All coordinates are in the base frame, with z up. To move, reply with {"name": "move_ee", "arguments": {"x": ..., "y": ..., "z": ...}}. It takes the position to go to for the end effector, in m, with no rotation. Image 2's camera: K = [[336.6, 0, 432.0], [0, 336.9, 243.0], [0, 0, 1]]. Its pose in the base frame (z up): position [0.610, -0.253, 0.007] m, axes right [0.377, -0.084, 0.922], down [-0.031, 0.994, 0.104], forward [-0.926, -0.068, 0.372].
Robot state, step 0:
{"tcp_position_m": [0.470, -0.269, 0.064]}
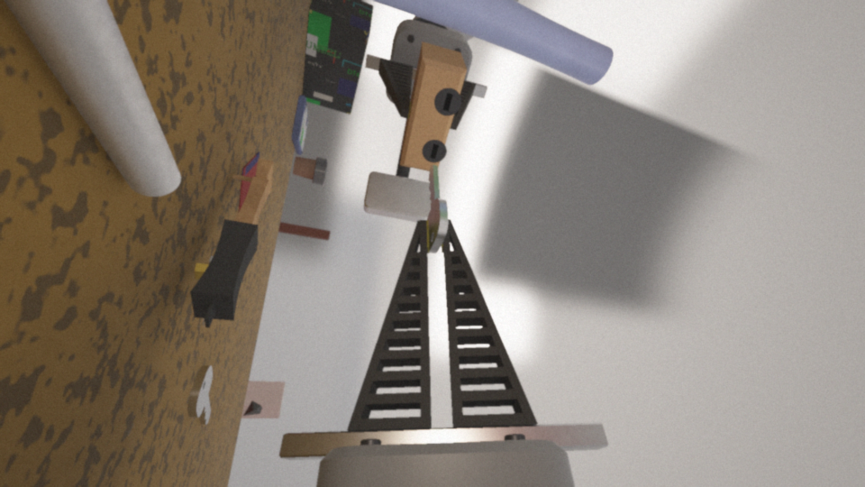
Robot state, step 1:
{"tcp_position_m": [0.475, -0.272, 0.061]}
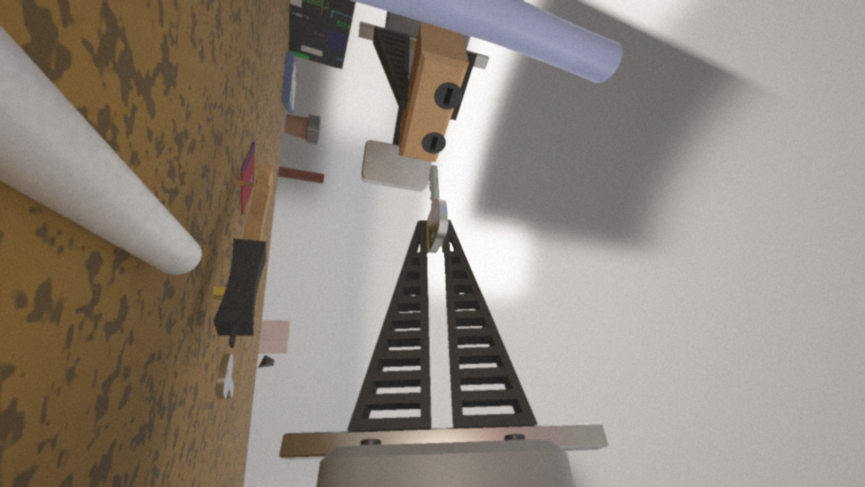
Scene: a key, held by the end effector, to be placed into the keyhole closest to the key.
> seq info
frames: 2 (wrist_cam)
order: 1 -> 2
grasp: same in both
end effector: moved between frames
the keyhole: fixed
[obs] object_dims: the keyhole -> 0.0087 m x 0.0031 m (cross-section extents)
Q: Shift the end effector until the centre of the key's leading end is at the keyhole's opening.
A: {"name": "move_ee", "arguments": {"x": 0.458, "y": -0.291, "z": 0.067}}
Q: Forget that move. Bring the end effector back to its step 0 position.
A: {"name": "move_ee", "arguments": {"x": 0.470, "y": -0.269, "z": 0.064}}
